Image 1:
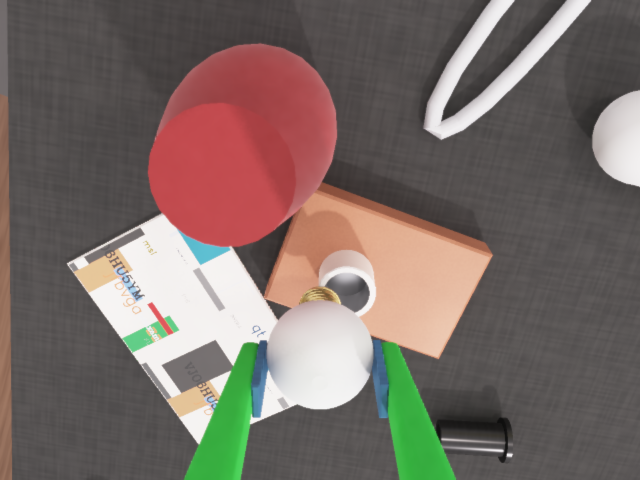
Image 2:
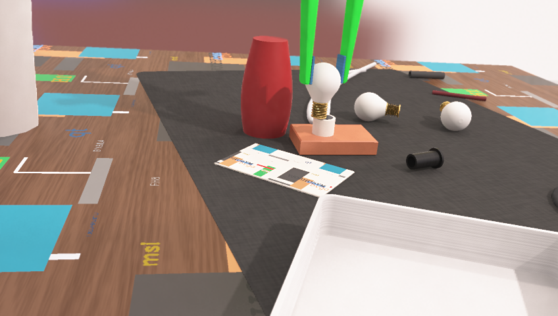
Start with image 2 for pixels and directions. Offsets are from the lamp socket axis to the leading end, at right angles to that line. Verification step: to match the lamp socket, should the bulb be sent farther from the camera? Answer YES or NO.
YES

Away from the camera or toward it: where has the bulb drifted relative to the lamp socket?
Toward it

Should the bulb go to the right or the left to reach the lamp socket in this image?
The right

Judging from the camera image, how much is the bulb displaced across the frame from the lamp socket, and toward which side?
5 mm toward the left

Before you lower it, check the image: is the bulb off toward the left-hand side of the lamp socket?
Yes

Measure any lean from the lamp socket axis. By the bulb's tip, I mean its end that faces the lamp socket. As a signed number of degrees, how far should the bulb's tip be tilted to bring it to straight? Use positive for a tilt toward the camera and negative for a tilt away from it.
-2.3°

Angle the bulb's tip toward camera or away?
away
